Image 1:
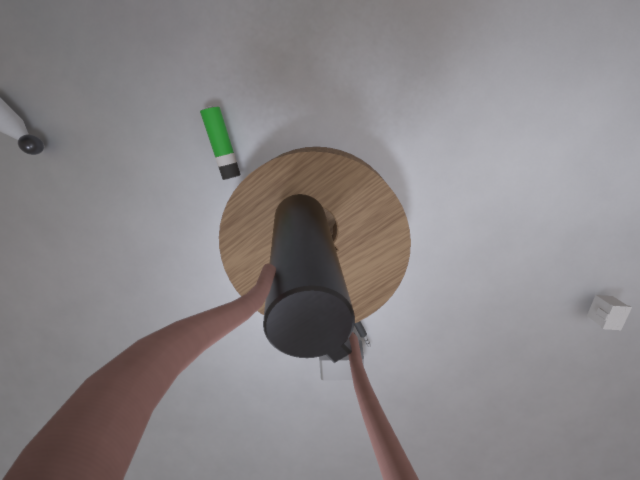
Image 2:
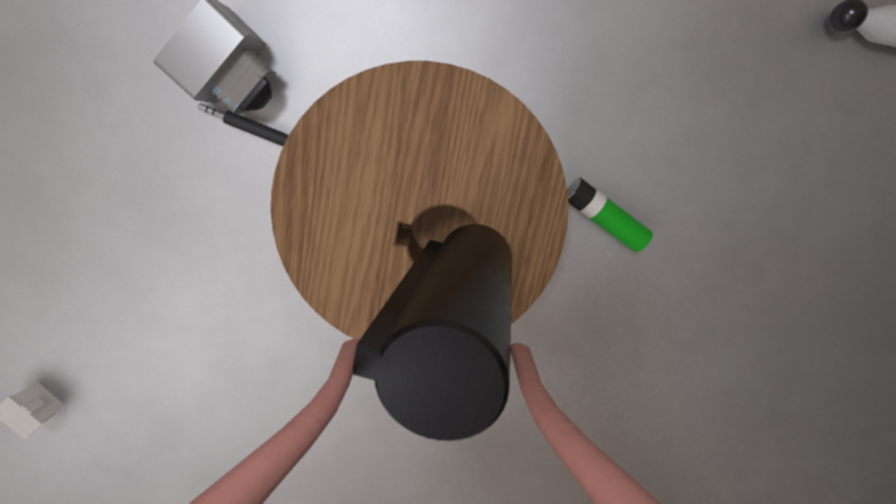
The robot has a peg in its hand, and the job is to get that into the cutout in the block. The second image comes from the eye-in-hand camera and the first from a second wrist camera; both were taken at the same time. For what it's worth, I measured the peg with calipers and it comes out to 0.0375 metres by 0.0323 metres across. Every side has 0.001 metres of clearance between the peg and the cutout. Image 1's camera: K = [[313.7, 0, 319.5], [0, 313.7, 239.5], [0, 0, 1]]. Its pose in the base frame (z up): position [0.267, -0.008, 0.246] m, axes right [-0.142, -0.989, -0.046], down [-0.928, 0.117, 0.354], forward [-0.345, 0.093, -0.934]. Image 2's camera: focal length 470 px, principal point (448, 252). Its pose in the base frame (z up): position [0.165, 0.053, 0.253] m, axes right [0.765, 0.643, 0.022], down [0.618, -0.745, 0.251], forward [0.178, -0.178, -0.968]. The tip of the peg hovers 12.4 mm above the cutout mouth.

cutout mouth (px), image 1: (312, 229)
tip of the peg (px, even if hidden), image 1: (300, 217)
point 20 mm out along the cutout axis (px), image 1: (310, 240)
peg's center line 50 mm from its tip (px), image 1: (303, 255)
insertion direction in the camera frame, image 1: [0.05, -0.35, 0.93]
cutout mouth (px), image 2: (444, 242)
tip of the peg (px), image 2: (475, 259)
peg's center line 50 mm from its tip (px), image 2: (463, 301)
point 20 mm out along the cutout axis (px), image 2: (445, 253)
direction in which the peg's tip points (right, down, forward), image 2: [0.14, -0.27, 0.95]
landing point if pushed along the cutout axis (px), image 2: (473, 252)
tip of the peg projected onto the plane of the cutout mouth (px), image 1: (301, 212)

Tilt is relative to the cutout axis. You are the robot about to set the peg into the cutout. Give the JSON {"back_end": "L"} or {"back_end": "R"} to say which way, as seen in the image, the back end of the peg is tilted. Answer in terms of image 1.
{"back_end": "R"}

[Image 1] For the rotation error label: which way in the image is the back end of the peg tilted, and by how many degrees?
Right, 9°

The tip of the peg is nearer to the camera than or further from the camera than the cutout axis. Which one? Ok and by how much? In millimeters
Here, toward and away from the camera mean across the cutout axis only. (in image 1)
nearer, 9.9 mm

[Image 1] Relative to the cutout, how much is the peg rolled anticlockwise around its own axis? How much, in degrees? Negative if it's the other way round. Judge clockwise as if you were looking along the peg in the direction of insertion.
-1

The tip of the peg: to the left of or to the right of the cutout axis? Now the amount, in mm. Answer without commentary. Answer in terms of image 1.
left, 10.0 mm

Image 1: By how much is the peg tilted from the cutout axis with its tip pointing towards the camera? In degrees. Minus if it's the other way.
3

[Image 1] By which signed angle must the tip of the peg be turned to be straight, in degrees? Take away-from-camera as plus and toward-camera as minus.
+3°

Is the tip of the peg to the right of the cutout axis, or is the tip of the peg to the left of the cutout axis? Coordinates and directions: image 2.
right

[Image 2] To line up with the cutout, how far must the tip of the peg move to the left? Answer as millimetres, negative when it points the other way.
13.3
